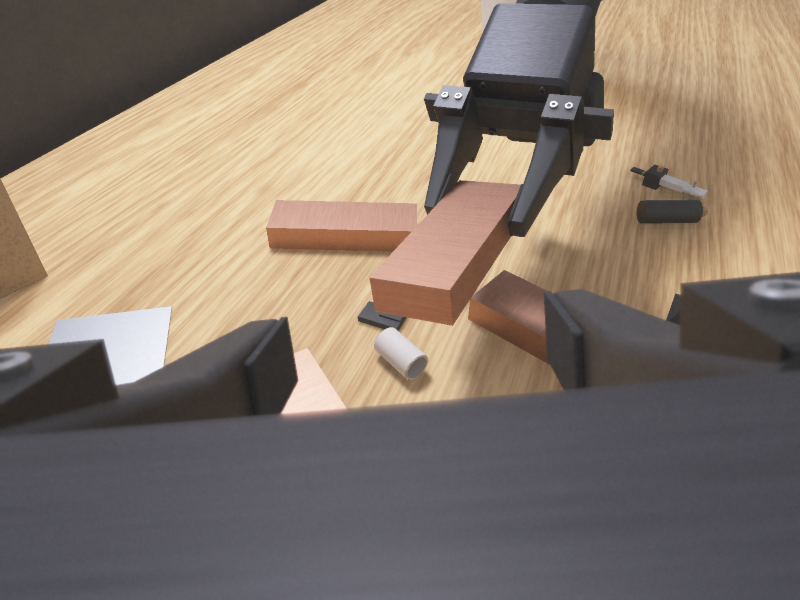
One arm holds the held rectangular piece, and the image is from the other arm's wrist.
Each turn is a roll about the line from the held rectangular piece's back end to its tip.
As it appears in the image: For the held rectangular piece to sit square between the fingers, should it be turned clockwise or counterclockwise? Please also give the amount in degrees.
4° clockwise

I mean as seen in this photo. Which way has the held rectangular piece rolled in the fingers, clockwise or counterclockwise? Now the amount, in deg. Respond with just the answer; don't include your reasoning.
4° counterclockwise

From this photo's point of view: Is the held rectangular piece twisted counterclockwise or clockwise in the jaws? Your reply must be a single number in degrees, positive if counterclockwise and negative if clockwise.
+4

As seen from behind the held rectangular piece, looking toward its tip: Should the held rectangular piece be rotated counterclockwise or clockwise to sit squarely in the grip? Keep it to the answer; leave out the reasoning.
Counterclockwise
